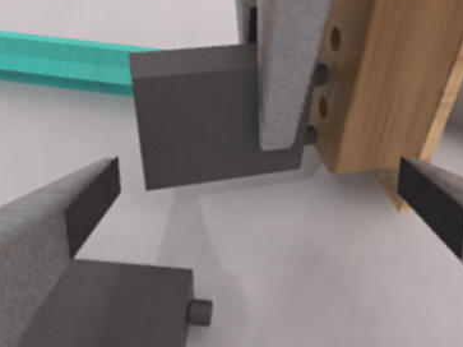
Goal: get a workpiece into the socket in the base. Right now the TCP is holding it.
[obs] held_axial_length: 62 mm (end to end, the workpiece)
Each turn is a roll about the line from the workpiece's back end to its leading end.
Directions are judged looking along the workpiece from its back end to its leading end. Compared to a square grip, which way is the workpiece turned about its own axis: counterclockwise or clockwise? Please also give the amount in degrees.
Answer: 5 deg clockwise

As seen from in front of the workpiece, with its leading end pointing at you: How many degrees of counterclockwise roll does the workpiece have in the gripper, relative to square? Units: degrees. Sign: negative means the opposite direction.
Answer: 5

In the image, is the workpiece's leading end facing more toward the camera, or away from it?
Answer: Away
